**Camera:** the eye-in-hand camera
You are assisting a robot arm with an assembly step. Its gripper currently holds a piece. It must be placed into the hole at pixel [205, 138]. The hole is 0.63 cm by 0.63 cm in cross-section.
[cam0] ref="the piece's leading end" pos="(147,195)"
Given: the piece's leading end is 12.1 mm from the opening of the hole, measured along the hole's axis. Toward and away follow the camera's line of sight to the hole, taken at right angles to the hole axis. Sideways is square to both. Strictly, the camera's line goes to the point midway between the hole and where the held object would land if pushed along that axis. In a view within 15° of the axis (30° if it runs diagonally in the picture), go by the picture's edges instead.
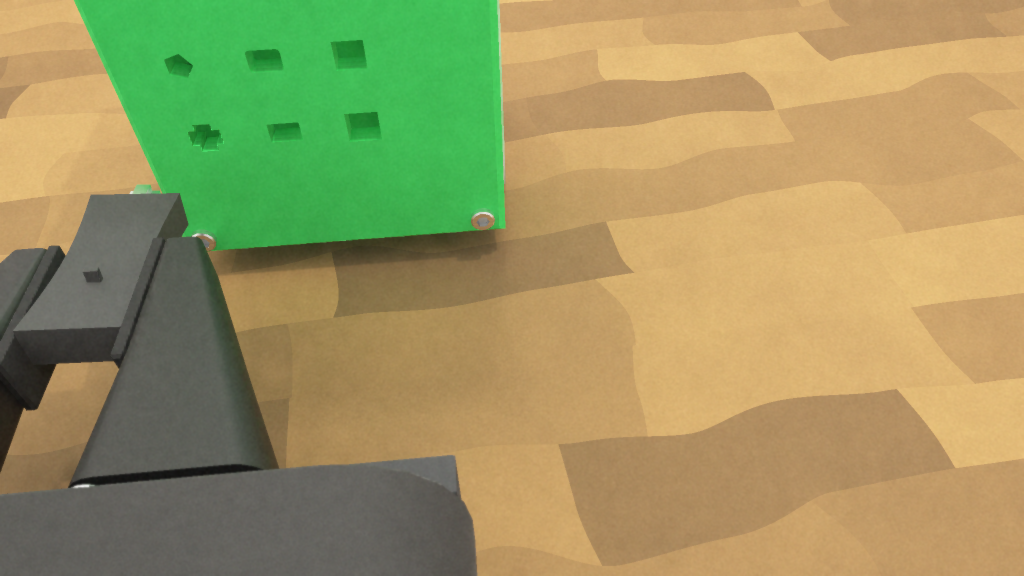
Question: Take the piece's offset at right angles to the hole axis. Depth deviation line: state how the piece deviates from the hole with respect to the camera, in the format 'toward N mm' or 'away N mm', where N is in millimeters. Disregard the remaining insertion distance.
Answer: away 9.7 mm
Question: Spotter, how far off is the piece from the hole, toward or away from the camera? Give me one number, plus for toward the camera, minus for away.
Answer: -9.7 mm
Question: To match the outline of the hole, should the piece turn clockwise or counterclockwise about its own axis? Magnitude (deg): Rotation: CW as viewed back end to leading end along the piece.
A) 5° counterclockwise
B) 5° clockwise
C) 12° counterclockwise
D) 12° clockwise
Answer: A
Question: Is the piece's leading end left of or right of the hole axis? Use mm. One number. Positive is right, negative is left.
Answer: -6.4
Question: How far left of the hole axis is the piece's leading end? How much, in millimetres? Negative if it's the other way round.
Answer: 6.4
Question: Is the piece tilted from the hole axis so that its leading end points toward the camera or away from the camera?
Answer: Away
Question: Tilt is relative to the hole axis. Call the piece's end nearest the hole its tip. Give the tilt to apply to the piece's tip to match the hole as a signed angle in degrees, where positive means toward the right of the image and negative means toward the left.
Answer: -2°
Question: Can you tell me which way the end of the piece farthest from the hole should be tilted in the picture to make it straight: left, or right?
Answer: Right
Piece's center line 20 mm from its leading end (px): (118,257)
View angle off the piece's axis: 38°
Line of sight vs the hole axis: 37°
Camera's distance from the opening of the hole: 16.9 cm
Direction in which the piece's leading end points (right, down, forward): [-0.11, -0.65, 0.75]
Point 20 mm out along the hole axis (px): (185,198)
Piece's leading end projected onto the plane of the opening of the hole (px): (161,159)
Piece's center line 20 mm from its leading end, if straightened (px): (120,264)
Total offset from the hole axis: 11.6 mm
